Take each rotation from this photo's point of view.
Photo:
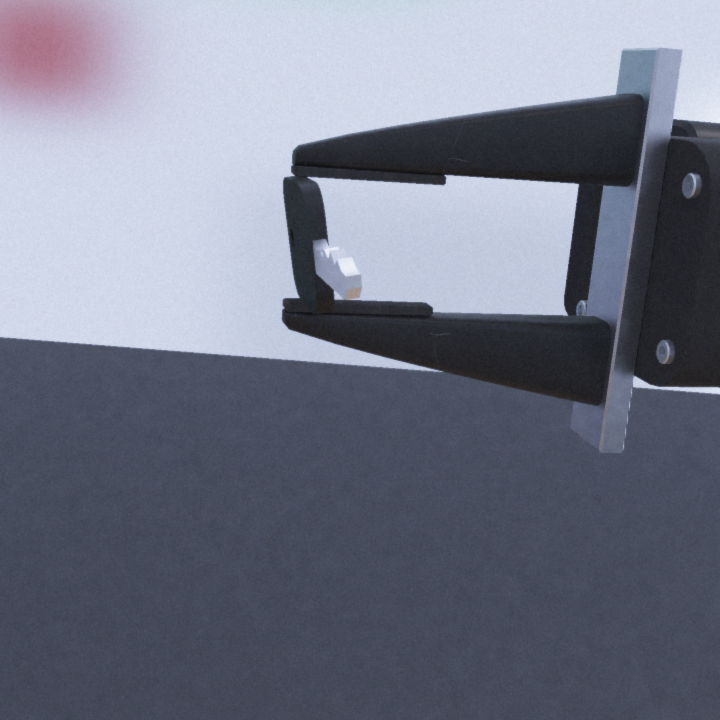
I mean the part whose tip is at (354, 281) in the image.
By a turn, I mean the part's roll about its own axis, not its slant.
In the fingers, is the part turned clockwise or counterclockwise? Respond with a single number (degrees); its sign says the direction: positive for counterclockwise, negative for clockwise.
11
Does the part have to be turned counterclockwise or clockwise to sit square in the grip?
Clockwise
